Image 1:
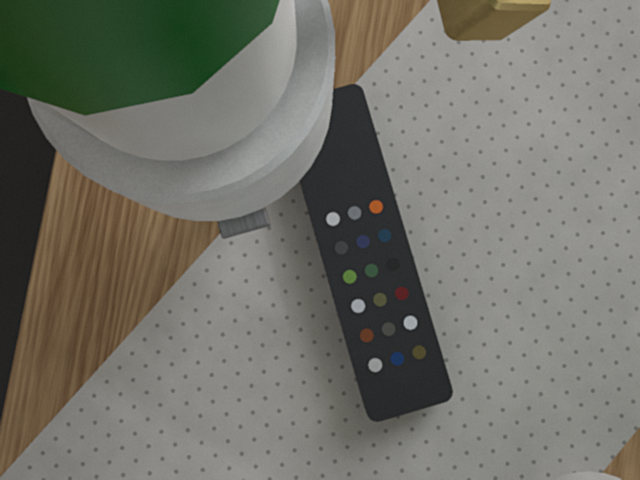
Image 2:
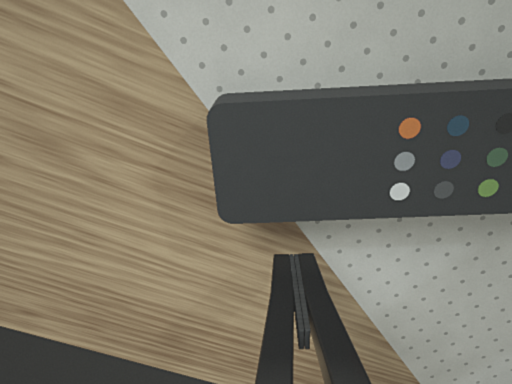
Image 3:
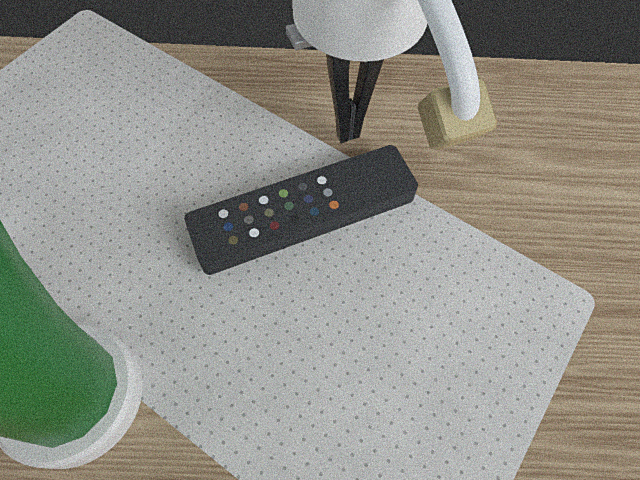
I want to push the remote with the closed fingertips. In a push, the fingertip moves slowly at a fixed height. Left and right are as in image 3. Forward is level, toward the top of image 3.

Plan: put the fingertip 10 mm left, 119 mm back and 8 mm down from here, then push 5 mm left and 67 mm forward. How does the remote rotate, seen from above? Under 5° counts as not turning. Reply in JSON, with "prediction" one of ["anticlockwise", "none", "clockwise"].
{"prediction": "anticlockwise"}
